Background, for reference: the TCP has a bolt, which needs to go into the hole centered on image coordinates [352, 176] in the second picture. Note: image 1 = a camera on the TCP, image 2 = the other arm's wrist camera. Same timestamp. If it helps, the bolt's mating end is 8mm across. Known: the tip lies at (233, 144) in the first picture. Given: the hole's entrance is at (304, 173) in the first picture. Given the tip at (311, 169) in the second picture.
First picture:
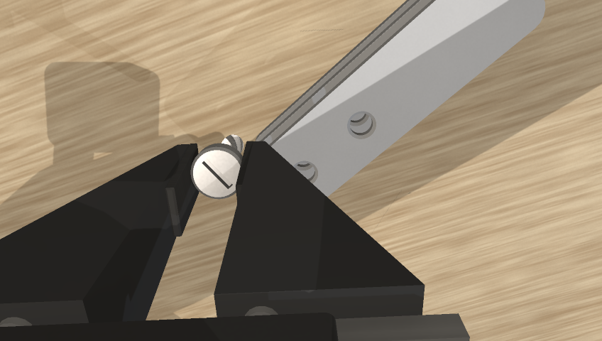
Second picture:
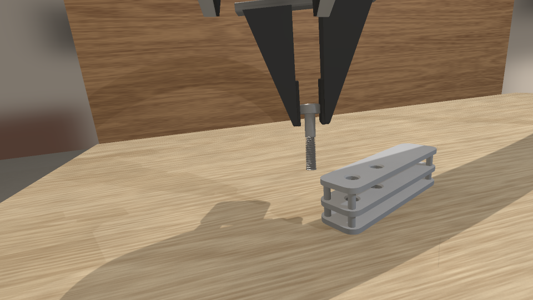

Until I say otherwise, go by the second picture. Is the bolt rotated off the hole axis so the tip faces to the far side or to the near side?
near side
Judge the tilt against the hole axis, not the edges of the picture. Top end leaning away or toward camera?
away
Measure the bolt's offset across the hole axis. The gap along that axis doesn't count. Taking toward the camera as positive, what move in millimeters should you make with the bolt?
9.9 mm
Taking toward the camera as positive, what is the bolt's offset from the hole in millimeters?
-9.9 mm
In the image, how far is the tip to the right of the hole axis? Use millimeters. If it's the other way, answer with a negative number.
-28.6
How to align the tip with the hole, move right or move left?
right
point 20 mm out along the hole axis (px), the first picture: (305, 196)
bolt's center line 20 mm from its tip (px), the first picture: (227, 154)
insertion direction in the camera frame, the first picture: [-0.03, -0.41, 0.91]
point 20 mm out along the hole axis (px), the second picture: (352, 149)
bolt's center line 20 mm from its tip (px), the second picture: (310, 142)
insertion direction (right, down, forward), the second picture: [0.08, 0.96, 0.26]
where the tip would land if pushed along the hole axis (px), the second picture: (311, 172)
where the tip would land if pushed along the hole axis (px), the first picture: (233, 142)
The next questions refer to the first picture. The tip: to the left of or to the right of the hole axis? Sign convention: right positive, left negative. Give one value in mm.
-28.6
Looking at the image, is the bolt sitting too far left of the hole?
Yes
